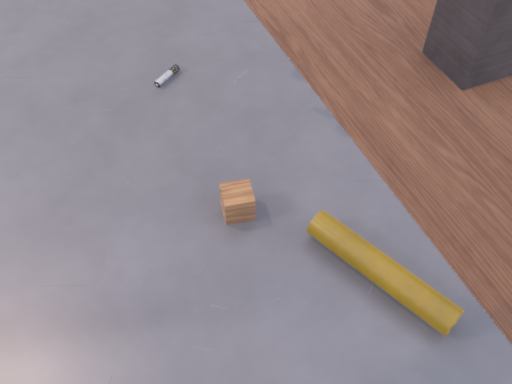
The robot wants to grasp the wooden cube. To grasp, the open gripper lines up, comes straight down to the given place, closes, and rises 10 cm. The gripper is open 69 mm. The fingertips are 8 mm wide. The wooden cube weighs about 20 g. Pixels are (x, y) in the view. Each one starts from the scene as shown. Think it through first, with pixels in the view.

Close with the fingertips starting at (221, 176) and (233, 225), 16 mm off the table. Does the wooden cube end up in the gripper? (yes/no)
Way in: clear.
The fingers overlap it by 16 mm from their tips.
Width at the pads: 31 mm
Once gripped, the pads press on it head-on.
Weight: about 20 g
Center of mass: (237, 201), 10 mm horizontally from the middle of where it's gripped
The pads can hold that.
Answer: yes

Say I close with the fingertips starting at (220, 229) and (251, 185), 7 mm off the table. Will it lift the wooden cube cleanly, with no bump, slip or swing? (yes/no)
Way in: clear.
The fingers overlap it by 25 mm from their tips.
Width at the pads: 44 mm
Once gripped, the pads press on it head-on.
Weight: about 20 g
Center of mass: (237, 201), 2 mm horizontally from the middle of where it's gripped
The pads can hold that.
Answer: yes

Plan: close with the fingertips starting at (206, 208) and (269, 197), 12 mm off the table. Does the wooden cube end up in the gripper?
Way in: clear.
The fingers overlap it by 20 mm from their tips.
Width at the pads: 31 mm
Once gripped, the pads press on it head-on.
Weight: about 20 g
Center of mass: (237, 201), 1 mm horizontally from the middle of where it's gripped
The pads can hold that.
Answer: Yes

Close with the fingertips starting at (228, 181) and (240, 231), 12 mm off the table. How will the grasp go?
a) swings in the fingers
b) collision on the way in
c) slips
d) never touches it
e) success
Way in: clear.
The fingers overlap it by 20 mm from their tips.
Width at the pads: 31 mm
Once gripped, the pads press on it head-on.
Weight: about 20 g
Center of mass: (237, 201), 4 mm horizontally from the middle of where it's gripped
The pads can hold that.
Answer: e

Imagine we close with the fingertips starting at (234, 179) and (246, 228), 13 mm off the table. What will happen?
Way in: clear.
The fingers overlap it by 19 mm from their tips.
Width at the pads: 31 mm
Once gripped, the pads press on it head-on.
Weight: about 20 g
Center of mass: (237, 201), 3 mm horizontally from the middle of where it's gripped
The pads can hold that.
Answer: It's held firmly, and lifts cleanly.

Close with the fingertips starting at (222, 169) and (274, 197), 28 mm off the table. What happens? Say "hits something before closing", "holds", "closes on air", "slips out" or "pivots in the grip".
Way in: clear.
The fingers overlap it by 4 mm from their tips.
They meet a corner or a slope.
That's too steep for friction to hold.
Answer: slips out
